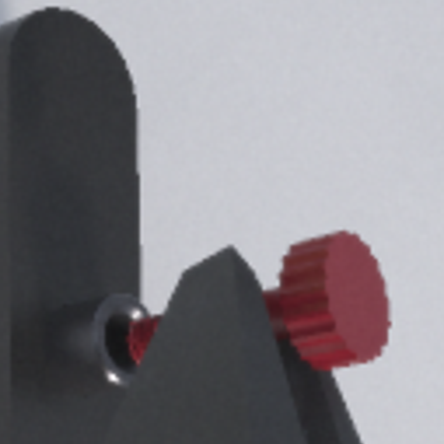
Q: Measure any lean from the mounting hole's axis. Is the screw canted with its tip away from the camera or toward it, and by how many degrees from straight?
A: Tip toward the camera, 8°
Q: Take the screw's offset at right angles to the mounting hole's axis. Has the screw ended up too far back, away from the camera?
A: No
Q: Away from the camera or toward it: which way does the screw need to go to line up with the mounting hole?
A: away
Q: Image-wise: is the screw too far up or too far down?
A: Too far down
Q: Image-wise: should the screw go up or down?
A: Up
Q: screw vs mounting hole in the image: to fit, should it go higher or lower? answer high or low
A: high
